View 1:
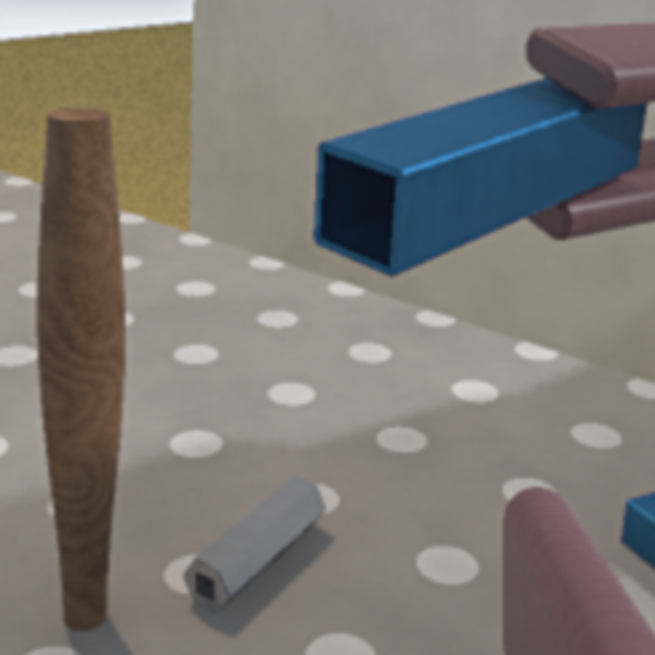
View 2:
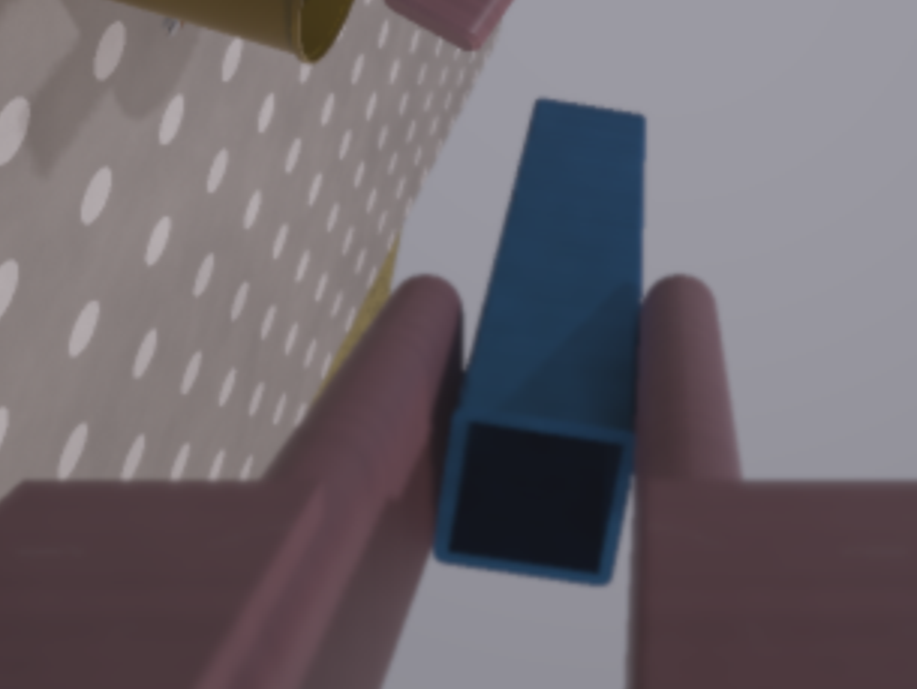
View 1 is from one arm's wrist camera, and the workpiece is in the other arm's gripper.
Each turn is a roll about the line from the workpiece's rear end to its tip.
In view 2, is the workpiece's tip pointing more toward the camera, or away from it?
Away
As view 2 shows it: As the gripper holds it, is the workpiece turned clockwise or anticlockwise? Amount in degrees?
Clockwise, 10 degrees
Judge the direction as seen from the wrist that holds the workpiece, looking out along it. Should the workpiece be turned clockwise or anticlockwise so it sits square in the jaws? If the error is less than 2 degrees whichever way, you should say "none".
Anticlockwise
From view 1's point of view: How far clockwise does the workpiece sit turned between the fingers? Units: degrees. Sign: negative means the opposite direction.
-10
